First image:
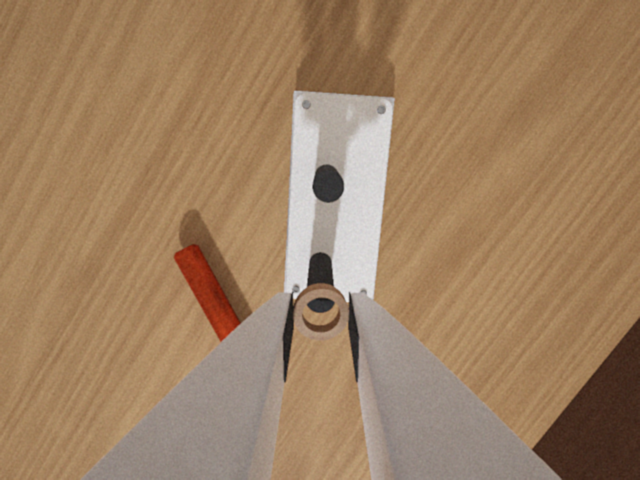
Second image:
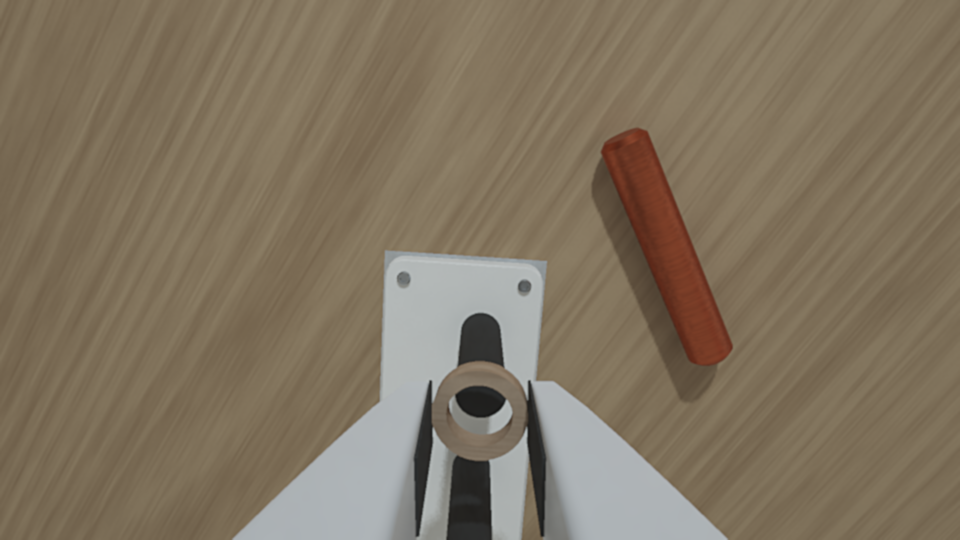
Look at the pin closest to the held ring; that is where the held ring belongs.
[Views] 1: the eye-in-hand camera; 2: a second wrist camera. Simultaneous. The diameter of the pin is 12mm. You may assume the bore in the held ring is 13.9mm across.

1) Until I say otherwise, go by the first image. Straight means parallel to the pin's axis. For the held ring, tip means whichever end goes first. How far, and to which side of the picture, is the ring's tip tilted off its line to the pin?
4° to the left
